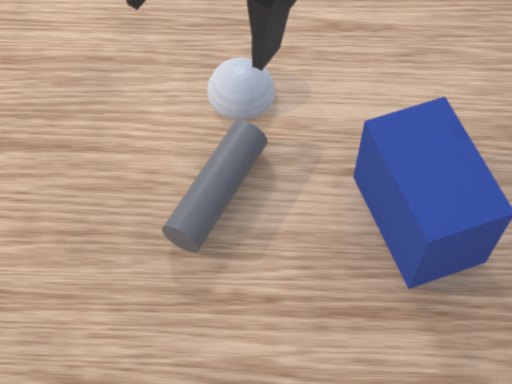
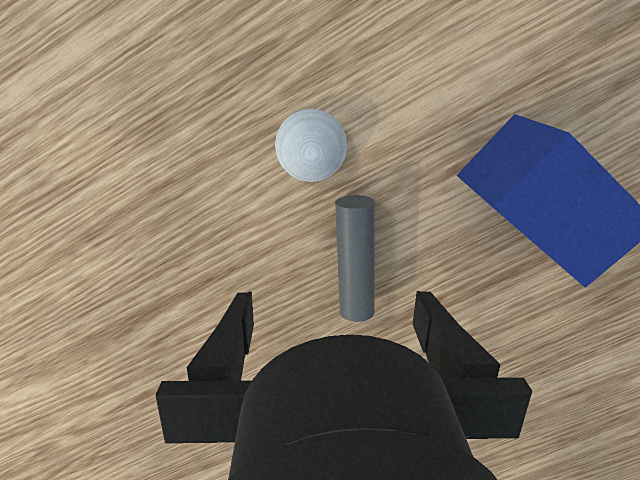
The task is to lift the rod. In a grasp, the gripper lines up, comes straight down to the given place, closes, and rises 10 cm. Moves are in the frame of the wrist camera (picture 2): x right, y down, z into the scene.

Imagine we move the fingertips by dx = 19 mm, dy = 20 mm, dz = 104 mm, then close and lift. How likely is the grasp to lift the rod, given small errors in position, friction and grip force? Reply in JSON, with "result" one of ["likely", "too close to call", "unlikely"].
{"result": "likely"}

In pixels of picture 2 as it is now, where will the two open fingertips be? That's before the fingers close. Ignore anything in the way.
(310, 313) and (408, 312)
